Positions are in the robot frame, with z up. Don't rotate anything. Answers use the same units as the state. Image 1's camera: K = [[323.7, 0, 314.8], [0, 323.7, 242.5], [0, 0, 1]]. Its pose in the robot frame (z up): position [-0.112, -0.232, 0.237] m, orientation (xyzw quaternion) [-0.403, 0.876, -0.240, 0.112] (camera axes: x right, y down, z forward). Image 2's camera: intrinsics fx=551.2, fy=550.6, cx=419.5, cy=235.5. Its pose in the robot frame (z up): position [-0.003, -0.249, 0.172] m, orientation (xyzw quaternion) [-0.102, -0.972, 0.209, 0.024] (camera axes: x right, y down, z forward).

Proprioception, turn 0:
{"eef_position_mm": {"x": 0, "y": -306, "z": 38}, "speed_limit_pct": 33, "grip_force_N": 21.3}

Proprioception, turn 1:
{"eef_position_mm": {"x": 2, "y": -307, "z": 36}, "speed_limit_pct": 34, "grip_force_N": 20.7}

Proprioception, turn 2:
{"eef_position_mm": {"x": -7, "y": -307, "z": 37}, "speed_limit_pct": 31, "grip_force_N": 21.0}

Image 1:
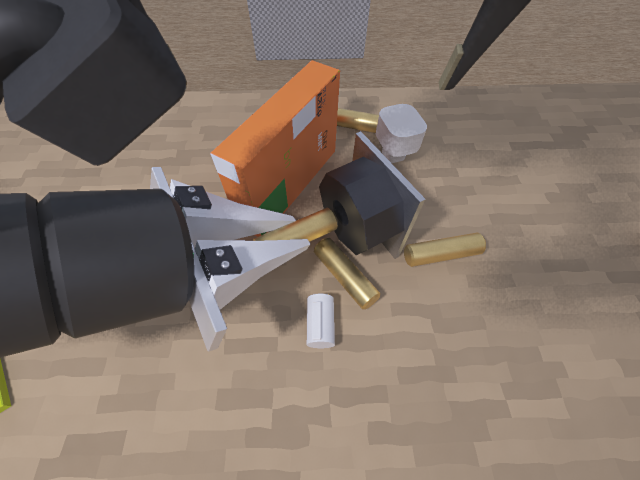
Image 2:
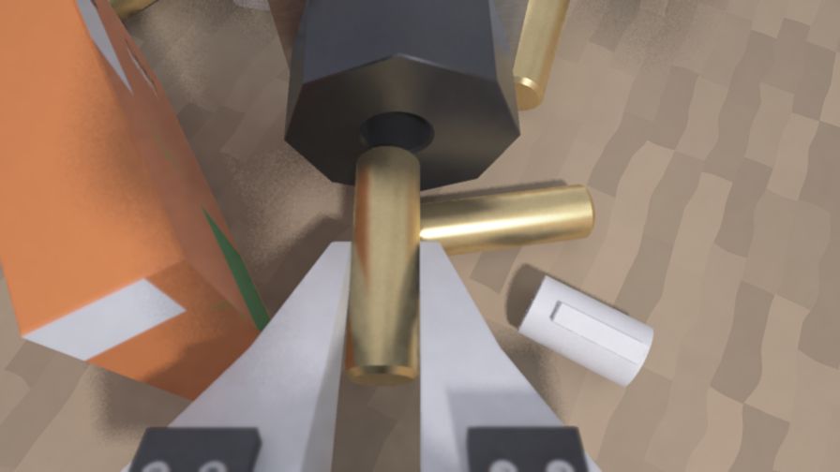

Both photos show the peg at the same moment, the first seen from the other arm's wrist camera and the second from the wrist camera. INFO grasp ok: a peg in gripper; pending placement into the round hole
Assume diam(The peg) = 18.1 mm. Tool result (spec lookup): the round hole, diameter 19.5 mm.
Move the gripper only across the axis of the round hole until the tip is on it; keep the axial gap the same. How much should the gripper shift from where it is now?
{"x": -3, "y": 0, "z": 6}
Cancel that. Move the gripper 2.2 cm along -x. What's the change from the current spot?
{"x": -22, "y": 0, "z": 0}
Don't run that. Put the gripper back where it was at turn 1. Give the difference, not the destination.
{"x": 9, "y": 0, "z": -1}
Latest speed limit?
31%
